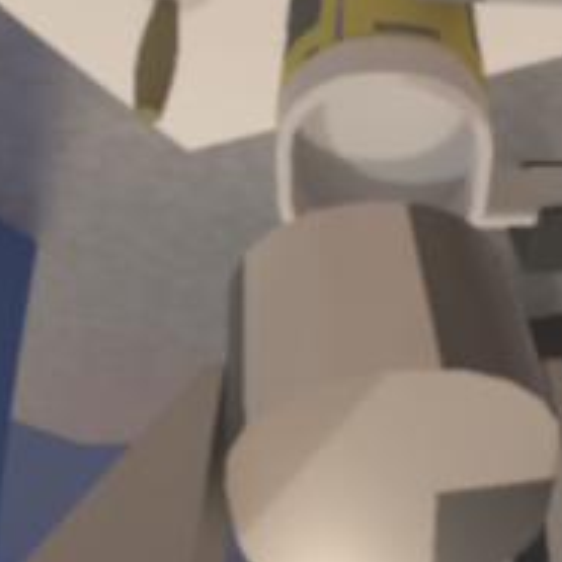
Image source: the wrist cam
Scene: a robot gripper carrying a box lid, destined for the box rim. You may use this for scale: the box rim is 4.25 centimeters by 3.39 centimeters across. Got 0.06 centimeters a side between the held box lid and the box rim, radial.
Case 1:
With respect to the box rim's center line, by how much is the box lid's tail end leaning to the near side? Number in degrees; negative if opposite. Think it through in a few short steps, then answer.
If it were straight, the box lid would be seen about 50° from end-on
It's seen about 46° from end-on
Its tail end leans 50 - 46 = 4° to the near side, so its leading end points to the far side
Final answer: 4

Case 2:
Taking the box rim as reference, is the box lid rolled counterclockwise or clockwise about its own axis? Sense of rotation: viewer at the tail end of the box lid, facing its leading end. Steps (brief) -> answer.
Across its leading end, its midline runs from [230, 342] to [506, 321]
Matched to the box rim, that would run from [230, 339] to [506, 324]
So it's rolled about 2° counterclockwise
Final answer: counterclockwise

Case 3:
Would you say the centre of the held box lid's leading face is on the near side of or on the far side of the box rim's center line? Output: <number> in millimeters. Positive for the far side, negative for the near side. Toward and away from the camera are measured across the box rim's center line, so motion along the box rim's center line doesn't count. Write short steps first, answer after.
Leading end at [370, 333], box rim at [383, 180]
Gap along the axis ≈ 29.2 mm
Pushed straight on, it lands at [368, 194]
Its miss has a component of 13.9 px to the far side
Scale that way ≈ 4.62 px/mm
Offset = 13.9 / 4.62 = 3.0 mm
Final answer: 3.0

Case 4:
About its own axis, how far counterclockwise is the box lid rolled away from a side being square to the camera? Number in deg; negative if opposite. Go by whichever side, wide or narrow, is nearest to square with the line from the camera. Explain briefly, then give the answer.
Across its leading end, its midline runs from [230, 342] to [506, 321]
Square to the camera, that would run from [232, 350] to [506, 313]
So it's rolled about 5° clockwise
Final answer: -5

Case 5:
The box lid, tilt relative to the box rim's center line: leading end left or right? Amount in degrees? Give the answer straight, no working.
5 degrees left

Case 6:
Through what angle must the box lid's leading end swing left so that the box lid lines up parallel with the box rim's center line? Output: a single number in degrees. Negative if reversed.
-5

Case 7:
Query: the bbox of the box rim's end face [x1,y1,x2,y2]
[276, 72, 491, 271]

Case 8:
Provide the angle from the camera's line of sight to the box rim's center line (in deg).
41

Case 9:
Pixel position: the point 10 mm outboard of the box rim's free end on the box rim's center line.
[384, 224]

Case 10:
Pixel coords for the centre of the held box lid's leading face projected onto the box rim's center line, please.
[387, 319]
